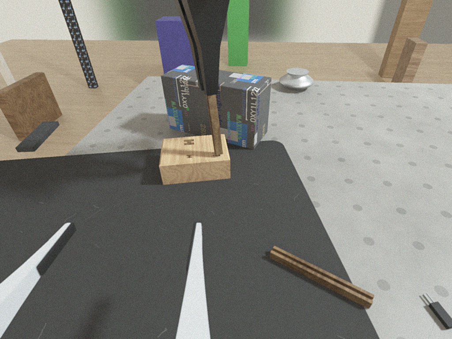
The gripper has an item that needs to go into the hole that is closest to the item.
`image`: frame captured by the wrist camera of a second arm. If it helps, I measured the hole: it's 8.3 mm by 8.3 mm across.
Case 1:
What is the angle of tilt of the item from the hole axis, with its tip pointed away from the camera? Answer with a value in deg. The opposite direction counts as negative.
-8
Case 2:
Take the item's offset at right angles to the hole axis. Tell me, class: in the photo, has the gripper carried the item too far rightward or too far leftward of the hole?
It has carried it too far rightward.
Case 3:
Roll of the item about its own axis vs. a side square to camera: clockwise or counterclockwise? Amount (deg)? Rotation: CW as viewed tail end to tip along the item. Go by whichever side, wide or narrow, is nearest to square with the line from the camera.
Unclear from this view: somewhere between 2° counterclockwise and 61° counterclockwise. I'd look again from closer, or from another side.
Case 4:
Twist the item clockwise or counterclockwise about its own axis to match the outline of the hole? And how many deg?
Can't tell exactly from this view: probably between 53° clockwise and 7° counterclockwise. I'd look again from closer, or from another side.
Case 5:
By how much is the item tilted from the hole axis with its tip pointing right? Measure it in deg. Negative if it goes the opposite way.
4
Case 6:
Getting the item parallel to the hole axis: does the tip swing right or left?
left
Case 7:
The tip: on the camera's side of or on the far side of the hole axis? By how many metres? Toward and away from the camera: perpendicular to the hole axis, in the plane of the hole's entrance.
camera's side, 0.002 m
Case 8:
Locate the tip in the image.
[218, 153]
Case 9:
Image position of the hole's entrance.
[216, 154]
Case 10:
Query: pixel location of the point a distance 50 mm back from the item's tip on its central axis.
[212, 107]
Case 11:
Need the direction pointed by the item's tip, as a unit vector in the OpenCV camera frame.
[0.10, 0.86, 0.50]
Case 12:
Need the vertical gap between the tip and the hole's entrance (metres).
0.002 m
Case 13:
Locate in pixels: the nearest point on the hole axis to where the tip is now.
[216, 152]
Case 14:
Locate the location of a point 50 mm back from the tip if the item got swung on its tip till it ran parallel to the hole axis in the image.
[216, 109]
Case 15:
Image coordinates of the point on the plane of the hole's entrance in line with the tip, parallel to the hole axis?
[218, 155]
